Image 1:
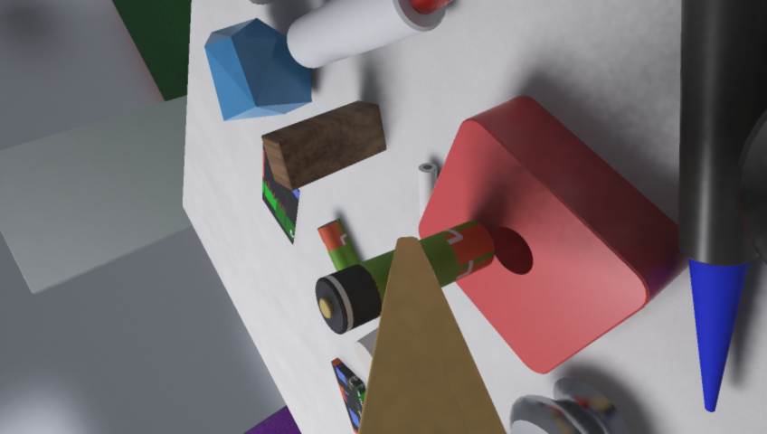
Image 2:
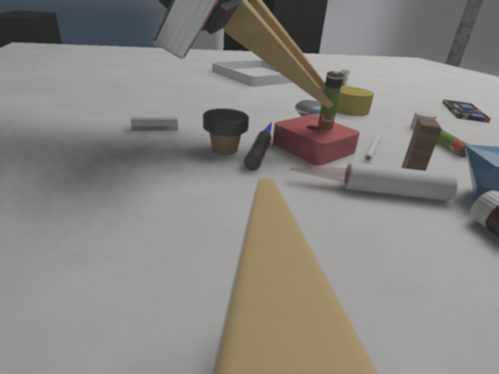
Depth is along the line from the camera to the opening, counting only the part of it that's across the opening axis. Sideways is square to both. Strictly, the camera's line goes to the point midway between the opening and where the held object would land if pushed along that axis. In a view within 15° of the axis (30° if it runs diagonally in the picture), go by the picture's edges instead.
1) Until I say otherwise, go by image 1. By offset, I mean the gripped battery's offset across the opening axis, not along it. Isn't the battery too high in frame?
Yes
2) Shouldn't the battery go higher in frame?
No
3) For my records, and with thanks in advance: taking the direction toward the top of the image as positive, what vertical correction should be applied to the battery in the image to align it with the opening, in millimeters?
-6.9 mm
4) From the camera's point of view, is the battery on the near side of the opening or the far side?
The far side.
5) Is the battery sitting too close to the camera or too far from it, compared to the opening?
Too far
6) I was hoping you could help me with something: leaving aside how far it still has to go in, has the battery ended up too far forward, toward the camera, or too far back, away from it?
back
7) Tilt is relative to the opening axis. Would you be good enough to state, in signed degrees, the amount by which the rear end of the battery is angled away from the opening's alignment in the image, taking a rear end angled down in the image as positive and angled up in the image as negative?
-6°
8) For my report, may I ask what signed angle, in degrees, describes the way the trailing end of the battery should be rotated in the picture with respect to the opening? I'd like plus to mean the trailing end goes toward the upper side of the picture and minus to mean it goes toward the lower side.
-6°
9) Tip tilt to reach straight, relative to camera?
6° toward the camera.
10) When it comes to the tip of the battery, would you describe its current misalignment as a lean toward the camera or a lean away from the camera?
Away
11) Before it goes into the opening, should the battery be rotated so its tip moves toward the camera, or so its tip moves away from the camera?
It should be rotated so its tip moves toward the camera.
